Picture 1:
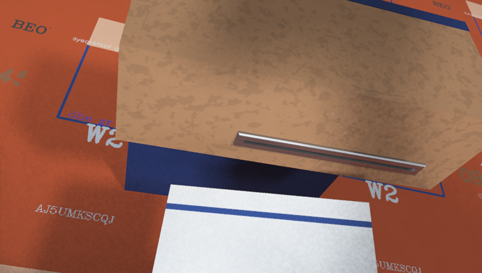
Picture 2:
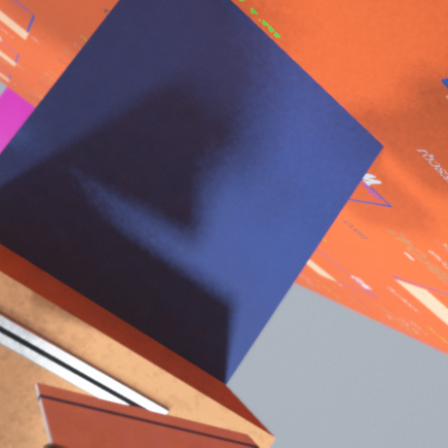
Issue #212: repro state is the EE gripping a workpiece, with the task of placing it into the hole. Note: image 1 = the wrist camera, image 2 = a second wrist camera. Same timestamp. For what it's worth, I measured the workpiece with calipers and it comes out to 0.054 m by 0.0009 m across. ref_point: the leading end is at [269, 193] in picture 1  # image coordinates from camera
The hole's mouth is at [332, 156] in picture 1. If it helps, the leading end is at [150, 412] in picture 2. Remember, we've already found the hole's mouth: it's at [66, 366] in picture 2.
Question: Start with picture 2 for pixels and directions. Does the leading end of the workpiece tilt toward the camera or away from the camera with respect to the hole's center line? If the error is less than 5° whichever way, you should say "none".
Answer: none
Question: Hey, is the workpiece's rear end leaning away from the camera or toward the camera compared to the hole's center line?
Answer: away
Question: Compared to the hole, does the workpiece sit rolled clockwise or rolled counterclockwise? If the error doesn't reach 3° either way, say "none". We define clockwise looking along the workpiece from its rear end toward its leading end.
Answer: counterclockwise
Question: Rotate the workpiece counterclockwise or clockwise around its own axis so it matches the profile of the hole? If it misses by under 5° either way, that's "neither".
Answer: clockwise
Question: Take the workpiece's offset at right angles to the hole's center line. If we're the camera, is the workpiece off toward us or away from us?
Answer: away from us
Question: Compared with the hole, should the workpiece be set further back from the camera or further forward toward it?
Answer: Further forward
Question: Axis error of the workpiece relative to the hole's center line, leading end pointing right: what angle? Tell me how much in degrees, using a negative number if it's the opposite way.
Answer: -3
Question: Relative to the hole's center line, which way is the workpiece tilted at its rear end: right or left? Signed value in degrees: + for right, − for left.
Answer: 3
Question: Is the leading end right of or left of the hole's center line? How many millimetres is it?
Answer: right, 14 mm
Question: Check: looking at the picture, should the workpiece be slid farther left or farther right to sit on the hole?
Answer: Farther left
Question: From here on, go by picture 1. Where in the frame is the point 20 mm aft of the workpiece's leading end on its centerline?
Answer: [266, 266]
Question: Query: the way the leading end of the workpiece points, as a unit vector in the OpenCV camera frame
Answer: [0.08, -0.80, 0.60]
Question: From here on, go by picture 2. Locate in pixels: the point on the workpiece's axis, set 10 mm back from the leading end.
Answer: [164, 433]
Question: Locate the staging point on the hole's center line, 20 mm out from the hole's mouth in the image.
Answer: [74, 401]
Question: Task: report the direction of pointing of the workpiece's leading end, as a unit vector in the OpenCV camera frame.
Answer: [-0.41, -0.13, 0.90]
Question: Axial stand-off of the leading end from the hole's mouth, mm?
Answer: 13 mm
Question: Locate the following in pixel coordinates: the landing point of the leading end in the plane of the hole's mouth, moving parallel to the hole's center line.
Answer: [138, 389]
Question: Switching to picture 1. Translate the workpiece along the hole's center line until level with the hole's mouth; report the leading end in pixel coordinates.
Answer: [268, 153]
